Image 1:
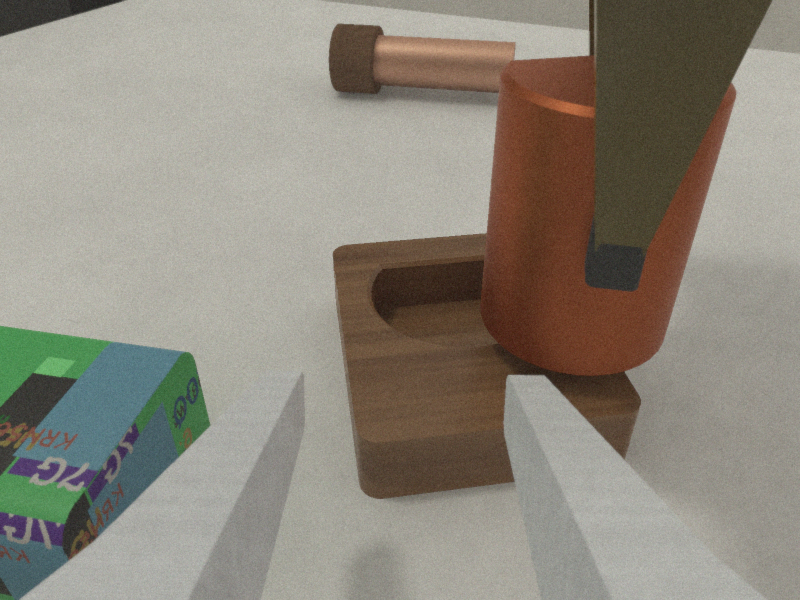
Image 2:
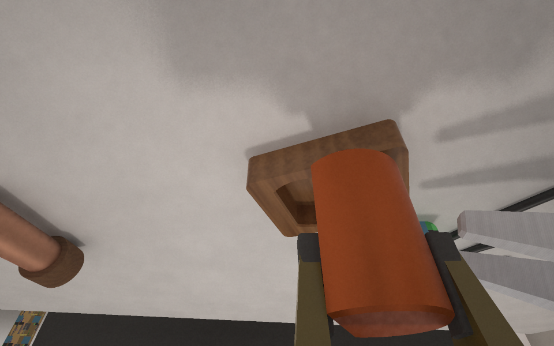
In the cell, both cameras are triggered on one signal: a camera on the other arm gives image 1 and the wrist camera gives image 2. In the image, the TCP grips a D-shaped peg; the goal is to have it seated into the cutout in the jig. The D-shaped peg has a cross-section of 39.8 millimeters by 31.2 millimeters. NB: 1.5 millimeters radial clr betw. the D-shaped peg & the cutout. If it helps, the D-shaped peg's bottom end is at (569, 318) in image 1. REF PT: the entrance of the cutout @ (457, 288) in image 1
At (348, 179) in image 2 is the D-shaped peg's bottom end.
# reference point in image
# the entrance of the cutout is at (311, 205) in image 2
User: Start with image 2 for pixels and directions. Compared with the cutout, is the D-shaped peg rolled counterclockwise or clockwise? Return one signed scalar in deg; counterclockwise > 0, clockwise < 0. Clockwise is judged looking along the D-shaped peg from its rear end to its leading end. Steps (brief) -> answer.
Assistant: Across its leading end, its midline runs from (315, 188) to (383, 171)
Matched to the cutout, that would run from (314, 187) to (383, 171)
So it's rolled about 2° counterclockwise
Answer: 2

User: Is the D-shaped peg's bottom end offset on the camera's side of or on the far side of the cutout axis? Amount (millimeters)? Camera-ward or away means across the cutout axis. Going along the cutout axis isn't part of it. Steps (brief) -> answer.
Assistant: Image 2: leading end at (348, 179), cutout at (311, 205)
Image 1: leading end at (569, 318), cutout at (457, 288)
Let g be the gap along the axis, d the offset away from image 2's camera, and s the offset to the right in image 2
s ≈ 18.2 mm
In image 2 it looks -9.4 mm out along the axis: 0.84 g + 0.54 d - 0.04 s = -9.4
In image 1 it looks 25.3 mm across the axis (right is positive): -0.99 d + 0.11 s = 25.3
Solving: g = 4.8 mm, d = -23.5 mm
Answer: 23.5 mm to the camera's side

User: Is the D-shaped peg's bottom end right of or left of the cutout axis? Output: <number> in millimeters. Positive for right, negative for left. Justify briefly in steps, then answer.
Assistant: Leading end at (348, 179), cutout at (311, 205)
Gap along the axis ≈ 4.6 mm
Pushed straight in, it lands at (346, 171)
Its miss has a component of 39.2 px right
Scale that way ≈ 2.16 px/mm
Offset = 39.2 / 2.16 = 18.1 mm
Answer: 18.1

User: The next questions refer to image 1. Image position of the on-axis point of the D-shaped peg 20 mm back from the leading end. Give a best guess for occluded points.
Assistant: (584, 241)

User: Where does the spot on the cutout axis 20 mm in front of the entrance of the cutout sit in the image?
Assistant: (461, 217)

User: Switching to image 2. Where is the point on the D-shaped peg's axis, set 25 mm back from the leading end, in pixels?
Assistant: (359, 234)

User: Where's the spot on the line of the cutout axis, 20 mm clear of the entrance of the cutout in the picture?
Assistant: (315, 242)

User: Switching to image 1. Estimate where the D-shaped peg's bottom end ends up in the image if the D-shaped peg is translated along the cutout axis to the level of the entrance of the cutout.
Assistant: (566, 334)

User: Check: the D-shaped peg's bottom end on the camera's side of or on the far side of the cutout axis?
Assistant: Camera's side

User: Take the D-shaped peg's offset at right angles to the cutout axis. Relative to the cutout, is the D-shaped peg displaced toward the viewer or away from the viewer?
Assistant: Toward the viewer

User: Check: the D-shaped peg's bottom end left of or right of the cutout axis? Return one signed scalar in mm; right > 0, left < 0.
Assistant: 26.7
